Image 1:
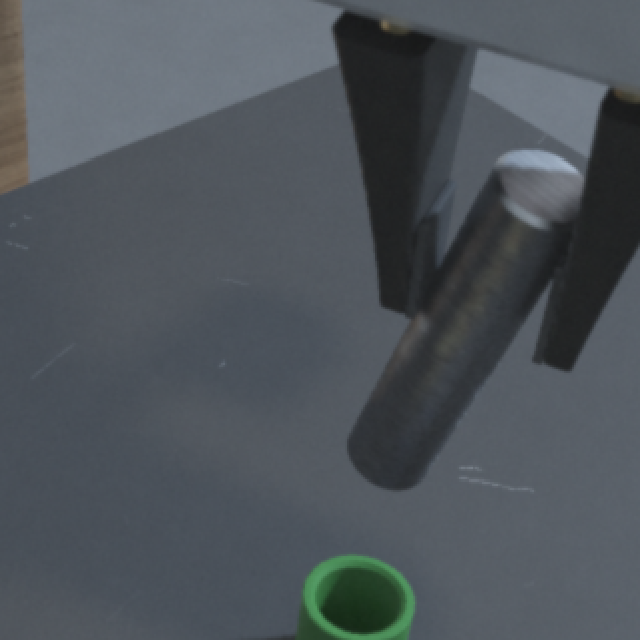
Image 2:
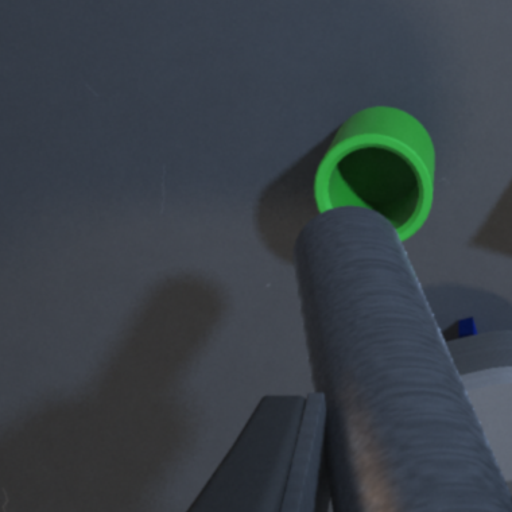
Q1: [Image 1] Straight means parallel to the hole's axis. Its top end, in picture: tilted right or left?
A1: right
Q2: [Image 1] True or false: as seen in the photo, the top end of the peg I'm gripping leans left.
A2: False
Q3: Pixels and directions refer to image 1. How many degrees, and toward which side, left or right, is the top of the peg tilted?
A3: 12 degrees, right
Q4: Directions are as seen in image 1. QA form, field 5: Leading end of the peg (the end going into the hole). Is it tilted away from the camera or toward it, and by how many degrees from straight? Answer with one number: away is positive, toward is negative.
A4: 9°
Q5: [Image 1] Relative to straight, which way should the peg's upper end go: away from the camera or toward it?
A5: Its upper end should go away from the camera.
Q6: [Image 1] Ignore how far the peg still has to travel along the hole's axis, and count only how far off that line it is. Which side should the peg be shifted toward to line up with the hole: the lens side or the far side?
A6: the lens side
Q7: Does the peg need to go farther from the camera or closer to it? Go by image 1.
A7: Closer to the camera, by 3.0 mm.
